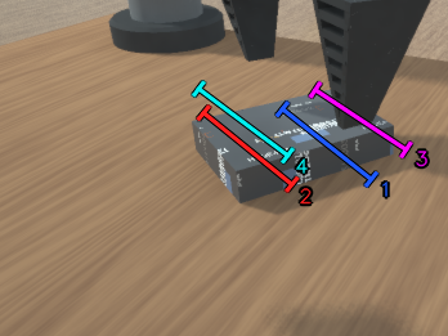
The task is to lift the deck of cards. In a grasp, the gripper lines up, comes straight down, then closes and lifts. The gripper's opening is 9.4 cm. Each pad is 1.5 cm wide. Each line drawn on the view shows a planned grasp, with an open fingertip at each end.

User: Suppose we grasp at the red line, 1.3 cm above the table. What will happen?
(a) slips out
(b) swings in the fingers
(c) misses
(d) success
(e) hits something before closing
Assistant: d
